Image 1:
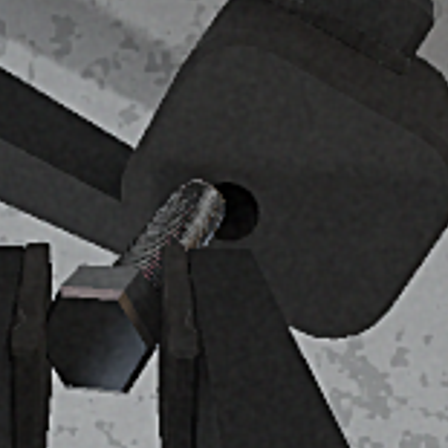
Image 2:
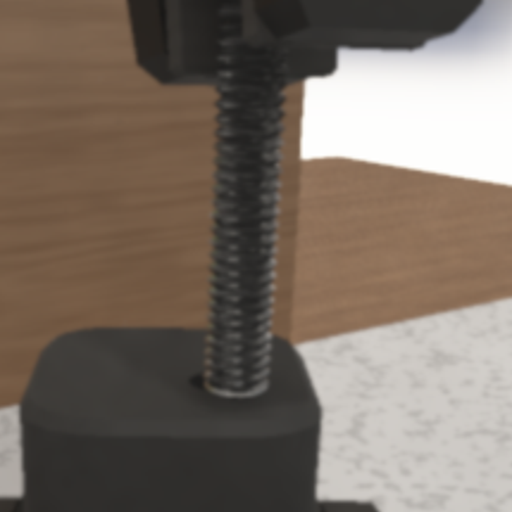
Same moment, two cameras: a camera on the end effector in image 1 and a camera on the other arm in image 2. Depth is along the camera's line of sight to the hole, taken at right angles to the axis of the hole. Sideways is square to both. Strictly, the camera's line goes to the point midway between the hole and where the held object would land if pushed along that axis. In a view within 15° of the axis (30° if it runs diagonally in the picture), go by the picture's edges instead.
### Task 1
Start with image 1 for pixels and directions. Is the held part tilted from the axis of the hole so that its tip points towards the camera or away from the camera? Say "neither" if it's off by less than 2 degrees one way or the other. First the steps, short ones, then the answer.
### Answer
Tip at (199, 205)
30 mm back along its center line: (123, 303)
If it were straight, that would be at (148, 316)
The difference has a component of 0.7 px towards the camera
At about 10.11 px/mm, that's 0.7 / 10.11 = 0.1 mm
Its back end leans asin(0.1 / 30) = 0° that way
=> neither
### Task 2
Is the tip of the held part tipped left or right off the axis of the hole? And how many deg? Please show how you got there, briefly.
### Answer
Tip at (199, 205)
30 mm back along its center line: (123, 303)
If it were straight, that would be at (148, 316)
The difference has a component of 28.5 px left
At about 11.26 px/mm, that's 28.5 / 11.26 = 2.5 mm
Its back end leans asin(2.5 / 30) = 5° that way, so its tip points right
=> 5 degrees right
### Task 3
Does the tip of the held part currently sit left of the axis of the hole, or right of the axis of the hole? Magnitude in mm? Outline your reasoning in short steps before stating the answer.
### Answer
Tip at (199, 205), hole at (227, 212)
Gap along the axis ≈ 0.4 mm
Pushed straight in, it lands at (199, 204)
Its miss has a component of 28.9 px left
Scale that way ≈ 9.17 px/mm
Offset = 28.9 / 9.17 = 3.2 mm
=> 3.2 mm left
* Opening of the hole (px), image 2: (225, 381)
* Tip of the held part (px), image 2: (235, 387)
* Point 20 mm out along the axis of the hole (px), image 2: (232, 158)
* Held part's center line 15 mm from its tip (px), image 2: (244, 222)
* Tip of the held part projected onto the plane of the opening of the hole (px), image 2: (235, 391)
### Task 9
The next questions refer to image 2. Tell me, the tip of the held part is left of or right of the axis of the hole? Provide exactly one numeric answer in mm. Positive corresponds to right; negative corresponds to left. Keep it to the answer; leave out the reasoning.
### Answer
1.0
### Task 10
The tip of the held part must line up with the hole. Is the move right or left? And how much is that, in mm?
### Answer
1.0 mm left
